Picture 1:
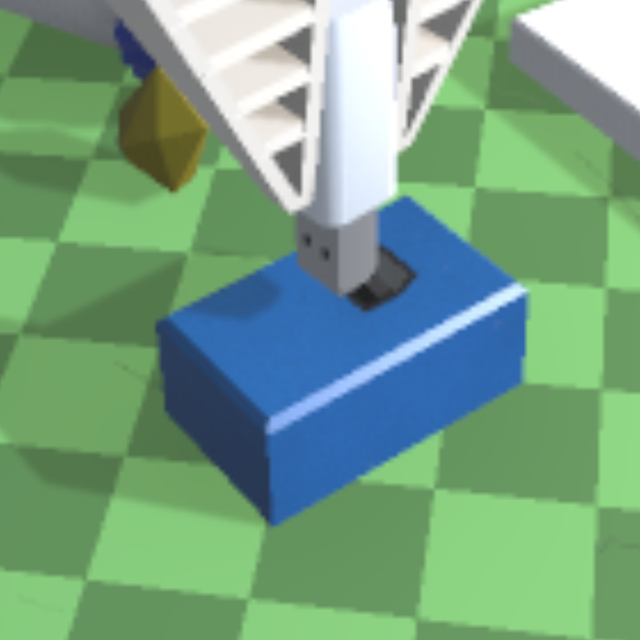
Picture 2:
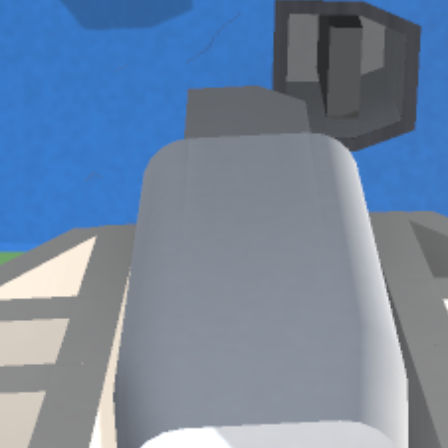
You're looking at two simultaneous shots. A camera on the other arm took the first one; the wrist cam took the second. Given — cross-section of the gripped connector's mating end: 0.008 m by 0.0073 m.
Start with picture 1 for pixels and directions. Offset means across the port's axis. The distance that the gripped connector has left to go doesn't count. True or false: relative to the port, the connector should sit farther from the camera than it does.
True
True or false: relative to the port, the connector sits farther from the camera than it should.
False
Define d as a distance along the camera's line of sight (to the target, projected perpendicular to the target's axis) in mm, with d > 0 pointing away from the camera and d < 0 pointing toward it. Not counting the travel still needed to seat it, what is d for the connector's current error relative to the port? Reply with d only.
-6.0
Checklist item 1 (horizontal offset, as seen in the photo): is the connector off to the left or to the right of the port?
Left
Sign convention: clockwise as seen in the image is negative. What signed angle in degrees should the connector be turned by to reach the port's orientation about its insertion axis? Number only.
-4.1
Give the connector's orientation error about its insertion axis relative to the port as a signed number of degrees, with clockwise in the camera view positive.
-4.1°
